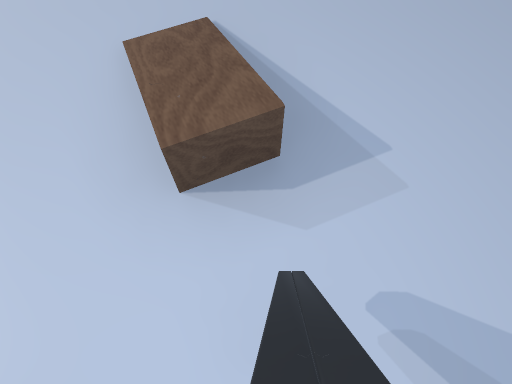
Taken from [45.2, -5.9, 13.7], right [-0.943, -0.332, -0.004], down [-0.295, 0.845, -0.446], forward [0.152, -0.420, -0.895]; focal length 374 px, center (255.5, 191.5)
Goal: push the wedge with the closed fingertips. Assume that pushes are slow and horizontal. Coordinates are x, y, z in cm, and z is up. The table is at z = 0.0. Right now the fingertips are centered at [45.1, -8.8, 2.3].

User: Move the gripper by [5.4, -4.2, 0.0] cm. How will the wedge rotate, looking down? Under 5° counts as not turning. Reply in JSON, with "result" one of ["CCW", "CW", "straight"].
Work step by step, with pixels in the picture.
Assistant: The push goes from [290, 280] to [184, 125].
In the picture, it goes mostly up.
The center of mass is at [201, 99]. Projected to the push's height, it's at [197, 79].
The push's line passes left of the center of mass.
Pushing up, left of the center of mass, turns it clockwise.
Answer: {"result": "CW"}
